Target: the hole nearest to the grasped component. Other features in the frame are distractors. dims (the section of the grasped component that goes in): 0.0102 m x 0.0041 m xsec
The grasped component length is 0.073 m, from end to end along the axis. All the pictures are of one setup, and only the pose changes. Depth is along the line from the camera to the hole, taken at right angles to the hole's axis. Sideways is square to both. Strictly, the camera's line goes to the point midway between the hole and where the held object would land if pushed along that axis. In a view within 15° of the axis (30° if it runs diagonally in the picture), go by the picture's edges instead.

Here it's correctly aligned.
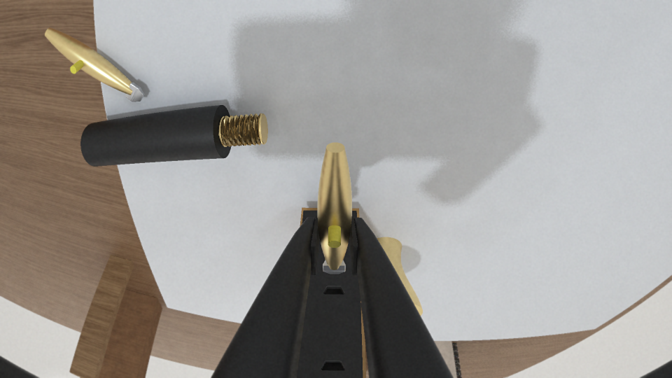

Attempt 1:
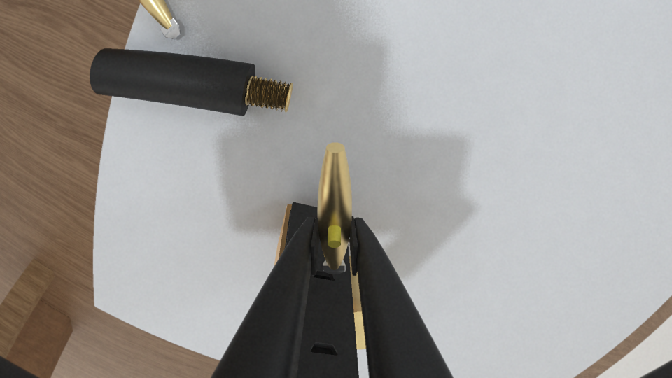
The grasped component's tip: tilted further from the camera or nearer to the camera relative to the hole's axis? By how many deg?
17° further

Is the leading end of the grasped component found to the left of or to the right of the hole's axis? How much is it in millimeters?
3.9 mm right

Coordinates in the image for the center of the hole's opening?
[324, 275]

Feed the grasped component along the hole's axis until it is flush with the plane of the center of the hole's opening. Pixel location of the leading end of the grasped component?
[331, 277]

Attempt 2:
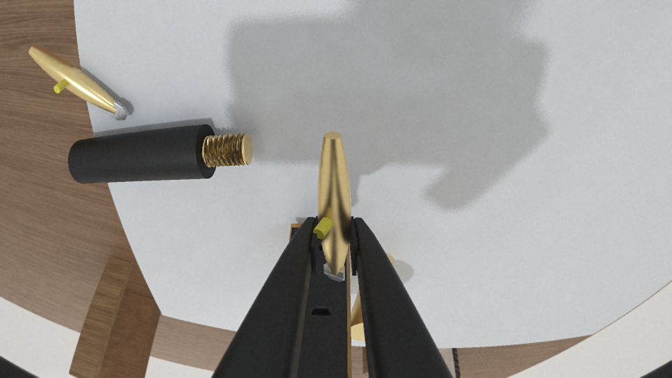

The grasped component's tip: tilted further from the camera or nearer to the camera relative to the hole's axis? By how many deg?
8° nearer

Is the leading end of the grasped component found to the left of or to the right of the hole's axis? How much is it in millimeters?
7.8 mm right

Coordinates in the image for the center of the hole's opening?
[320, 310]

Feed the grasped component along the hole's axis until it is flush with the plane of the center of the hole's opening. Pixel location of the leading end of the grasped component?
[335, 300]

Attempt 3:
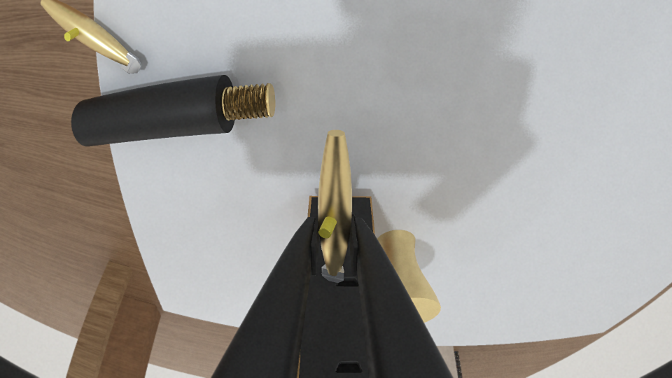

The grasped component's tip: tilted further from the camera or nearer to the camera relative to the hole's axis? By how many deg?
8° nearer

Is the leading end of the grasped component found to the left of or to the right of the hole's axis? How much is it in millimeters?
6.5 mm left

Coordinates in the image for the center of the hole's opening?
[347, 281]

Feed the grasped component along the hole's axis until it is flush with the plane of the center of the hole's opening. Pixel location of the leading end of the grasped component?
[333, 280]

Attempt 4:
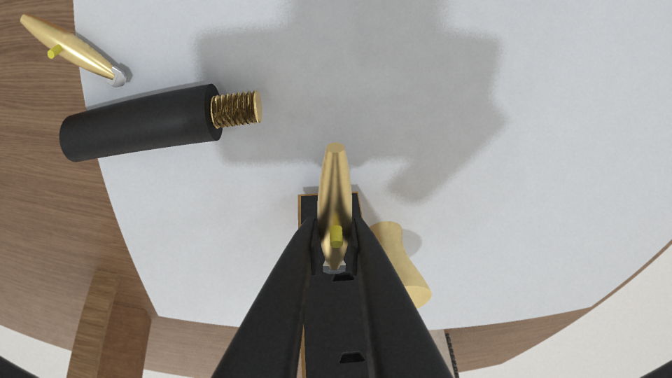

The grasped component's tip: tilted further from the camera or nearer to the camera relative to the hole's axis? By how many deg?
0°

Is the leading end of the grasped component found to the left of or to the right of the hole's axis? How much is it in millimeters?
4.3 mm left

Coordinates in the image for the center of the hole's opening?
[343, 276]

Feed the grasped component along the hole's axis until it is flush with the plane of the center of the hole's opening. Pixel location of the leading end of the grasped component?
[334, 276]

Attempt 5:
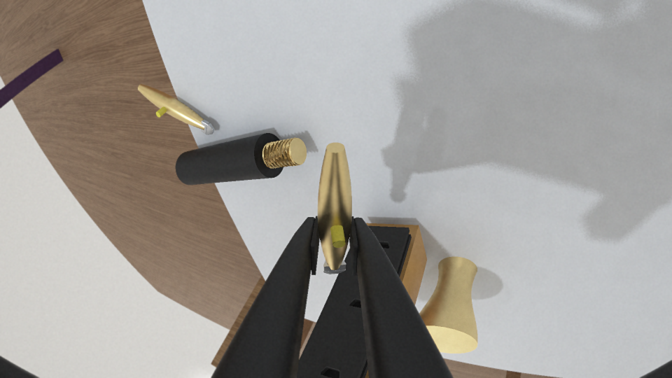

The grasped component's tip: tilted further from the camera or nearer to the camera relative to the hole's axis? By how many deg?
15° further

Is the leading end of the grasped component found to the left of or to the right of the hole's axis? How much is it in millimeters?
2.5 mm left

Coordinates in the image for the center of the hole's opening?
[359, 303]

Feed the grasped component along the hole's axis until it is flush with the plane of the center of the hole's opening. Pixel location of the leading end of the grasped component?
[353, 302]

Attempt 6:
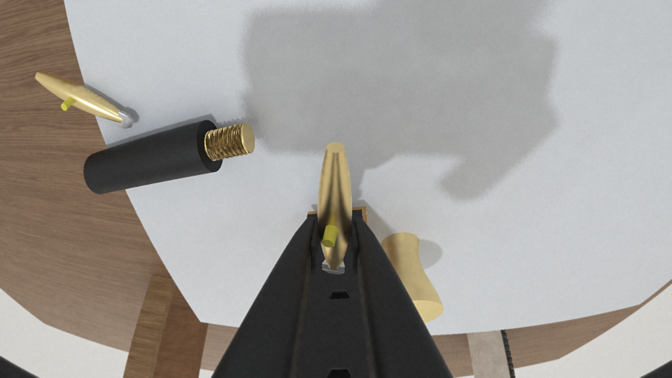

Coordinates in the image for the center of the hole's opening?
[338, 294]

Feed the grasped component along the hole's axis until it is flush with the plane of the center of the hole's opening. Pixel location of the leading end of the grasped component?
[338, 286]

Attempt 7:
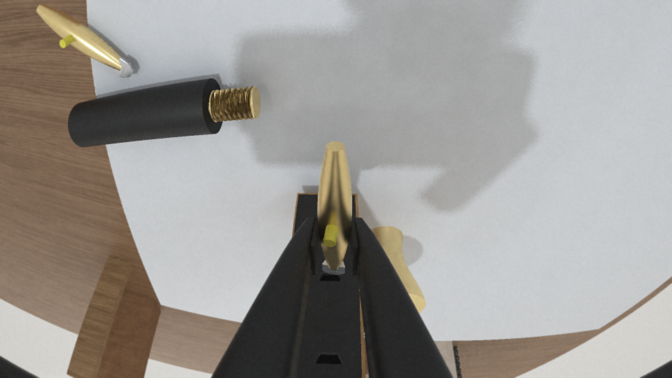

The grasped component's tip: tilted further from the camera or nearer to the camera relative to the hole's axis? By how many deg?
0°

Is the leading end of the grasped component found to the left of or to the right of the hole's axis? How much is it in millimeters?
1.9 mm right

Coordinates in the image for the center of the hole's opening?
[330, 276]

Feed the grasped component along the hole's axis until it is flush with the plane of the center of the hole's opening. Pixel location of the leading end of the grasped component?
[334, 276]
